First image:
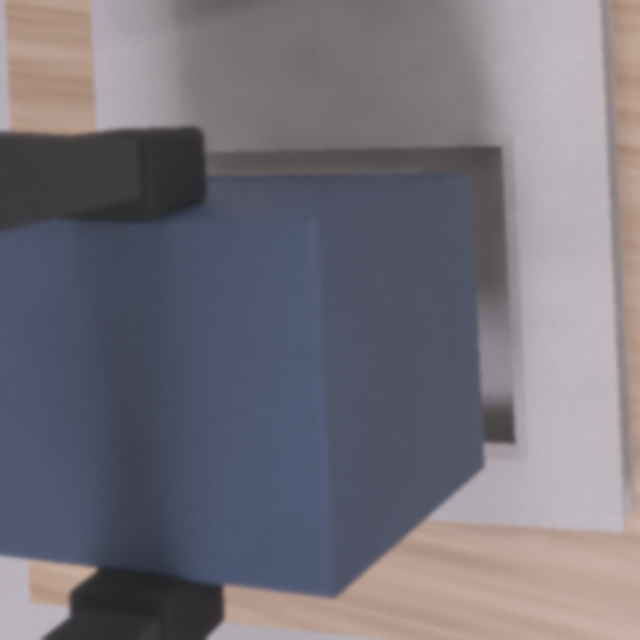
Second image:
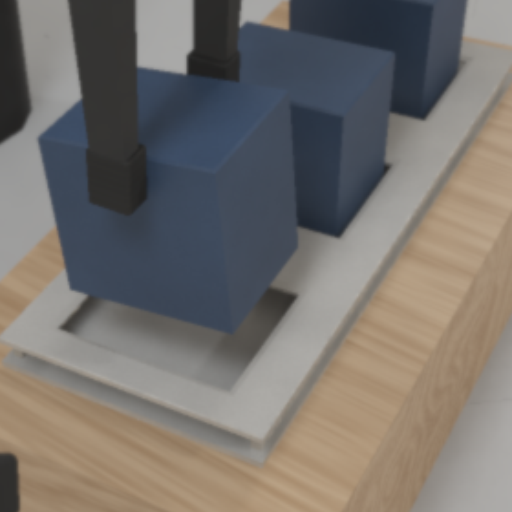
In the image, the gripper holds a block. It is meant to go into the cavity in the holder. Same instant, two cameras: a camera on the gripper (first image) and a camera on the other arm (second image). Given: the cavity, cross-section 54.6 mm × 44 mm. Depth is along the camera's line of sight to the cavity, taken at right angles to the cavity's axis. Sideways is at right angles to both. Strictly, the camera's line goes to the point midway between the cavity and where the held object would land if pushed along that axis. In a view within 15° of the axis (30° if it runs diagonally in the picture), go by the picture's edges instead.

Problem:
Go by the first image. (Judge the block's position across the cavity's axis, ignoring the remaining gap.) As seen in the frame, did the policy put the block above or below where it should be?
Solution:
Below
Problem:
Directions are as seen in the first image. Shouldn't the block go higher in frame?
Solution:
Yes
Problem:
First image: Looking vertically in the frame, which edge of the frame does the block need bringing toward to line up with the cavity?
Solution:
The top edge
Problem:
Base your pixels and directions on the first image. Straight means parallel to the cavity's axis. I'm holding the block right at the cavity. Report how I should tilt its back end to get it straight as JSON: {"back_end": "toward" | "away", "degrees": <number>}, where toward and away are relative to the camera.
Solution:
{"back_end": "toward", "degrees": 4}
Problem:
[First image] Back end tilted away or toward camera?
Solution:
away
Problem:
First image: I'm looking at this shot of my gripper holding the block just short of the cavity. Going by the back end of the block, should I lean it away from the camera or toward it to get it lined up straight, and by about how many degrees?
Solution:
Toward the camera, 4°
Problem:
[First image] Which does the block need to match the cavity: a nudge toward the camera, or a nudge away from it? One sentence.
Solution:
It needs a nudge away from the camera.
